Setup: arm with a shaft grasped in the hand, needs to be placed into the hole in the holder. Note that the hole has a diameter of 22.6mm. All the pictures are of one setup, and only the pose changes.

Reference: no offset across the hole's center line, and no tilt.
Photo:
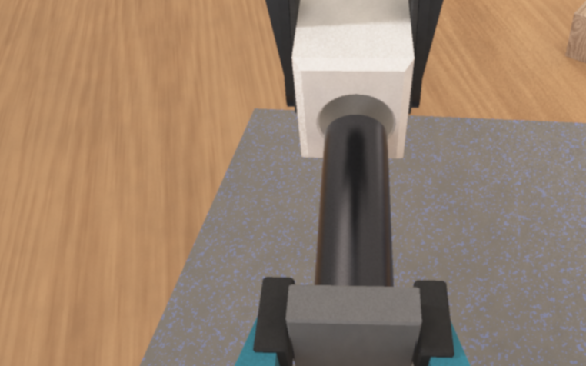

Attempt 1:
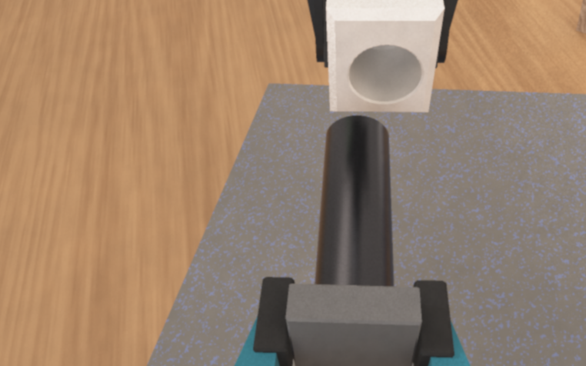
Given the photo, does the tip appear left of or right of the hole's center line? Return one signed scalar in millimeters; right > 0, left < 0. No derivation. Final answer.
-9
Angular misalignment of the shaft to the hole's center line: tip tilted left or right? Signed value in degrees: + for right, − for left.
0
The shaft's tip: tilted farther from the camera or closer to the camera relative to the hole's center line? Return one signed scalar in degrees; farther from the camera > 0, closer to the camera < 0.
1
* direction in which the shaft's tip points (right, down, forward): [0.04, -0.74, 0.67]
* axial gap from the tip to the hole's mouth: 21 mm

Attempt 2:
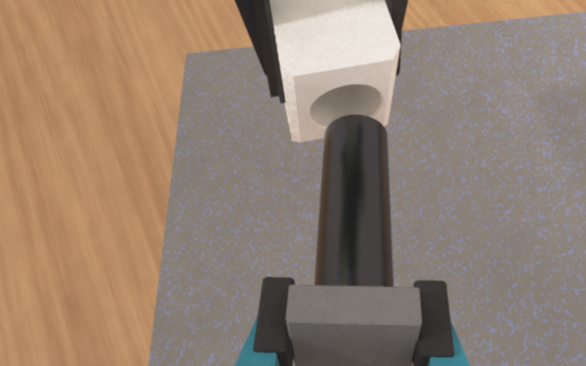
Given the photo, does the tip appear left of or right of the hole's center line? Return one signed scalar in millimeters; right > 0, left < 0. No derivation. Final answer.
0
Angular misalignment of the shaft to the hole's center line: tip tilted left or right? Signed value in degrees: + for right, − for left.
11
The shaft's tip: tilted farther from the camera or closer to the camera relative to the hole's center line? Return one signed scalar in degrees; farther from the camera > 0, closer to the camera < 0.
15
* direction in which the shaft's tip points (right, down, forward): [0.03, -0.75, 0.67]
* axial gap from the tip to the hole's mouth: 13 mm

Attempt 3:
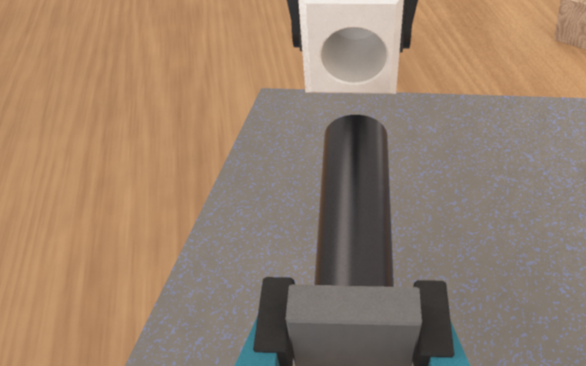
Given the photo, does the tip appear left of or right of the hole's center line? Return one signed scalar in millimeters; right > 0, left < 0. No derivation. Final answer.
1
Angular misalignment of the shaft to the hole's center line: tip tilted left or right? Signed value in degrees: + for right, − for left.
-1
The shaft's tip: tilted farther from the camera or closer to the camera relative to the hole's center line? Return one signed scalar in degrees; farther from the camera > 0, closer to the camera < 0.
-2
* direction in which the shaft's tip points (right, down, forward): [0.03, -0.75, 0.67]
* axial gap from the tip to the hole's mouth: 38 mm

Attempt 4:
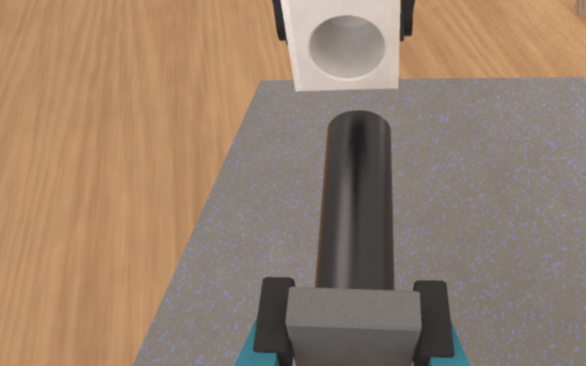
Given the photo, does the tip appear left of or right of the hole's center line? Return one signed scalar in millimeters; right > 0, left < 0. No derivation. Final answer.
4
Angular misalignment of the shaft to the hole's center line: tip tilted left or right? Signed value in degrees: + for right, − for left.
1
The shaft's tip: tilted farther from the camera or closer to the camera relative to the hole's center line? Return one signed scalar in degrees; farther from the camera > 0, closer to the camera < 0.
-2
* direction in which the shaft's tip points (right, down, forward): [0.05, -0.77, 0.63]
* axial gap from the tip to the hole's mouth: 20 mm

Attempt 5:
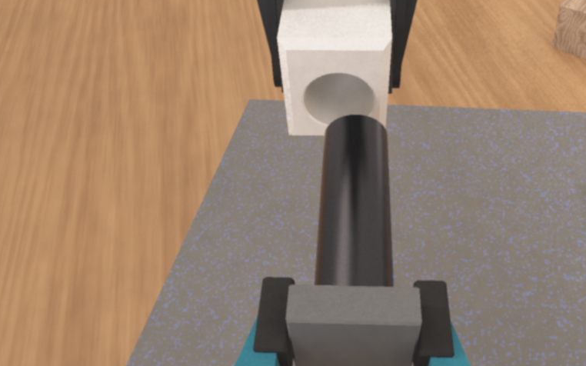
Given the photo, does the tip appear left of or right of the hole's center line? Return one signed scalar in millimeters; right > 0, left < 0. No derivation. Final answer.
5
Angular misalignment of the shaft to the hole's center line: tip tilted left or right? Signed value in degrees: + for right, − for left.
0
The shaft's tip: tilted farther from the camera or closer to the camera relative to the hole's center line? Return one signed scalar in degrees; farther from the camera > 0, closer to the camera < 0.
0
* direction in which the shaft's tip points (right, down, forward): [0.03, -0.75, 0.67]
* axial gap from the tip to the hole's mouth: 17 mm

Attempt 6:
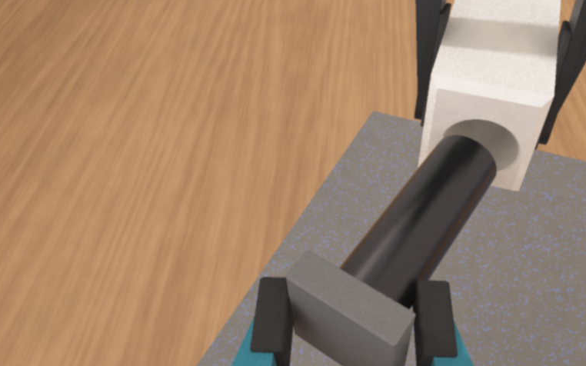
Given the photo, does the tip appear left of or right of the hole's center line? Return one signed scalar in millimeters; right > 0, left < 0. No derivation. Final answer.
-3
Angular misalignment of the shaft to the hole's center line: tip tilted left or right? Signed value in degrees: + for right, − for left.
17
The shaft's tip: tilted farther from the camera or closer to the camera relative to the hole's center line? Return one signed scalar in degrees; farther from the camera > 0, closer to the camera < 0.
1
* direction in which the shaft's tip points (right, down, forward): [0.57, -0.60, 0.56]
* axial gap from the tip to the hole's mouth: 12 mm

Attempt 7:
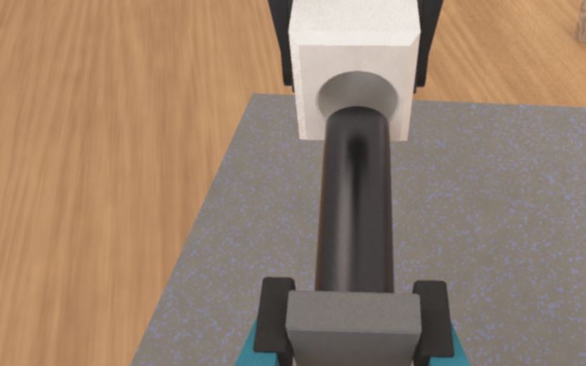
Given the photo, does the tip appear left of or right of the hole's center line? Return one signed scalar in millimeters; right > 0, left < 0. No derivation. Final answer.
0
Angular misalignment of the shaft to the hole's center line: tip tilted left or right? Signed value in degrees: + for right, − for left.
0
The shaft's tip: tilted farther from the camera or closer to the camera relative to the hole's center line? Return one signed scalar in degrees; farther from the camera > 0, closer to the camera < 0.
-4
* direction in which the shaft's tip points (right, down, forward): [0.04, -0.80, 0.60]
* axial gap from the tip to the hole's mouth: 3 mm
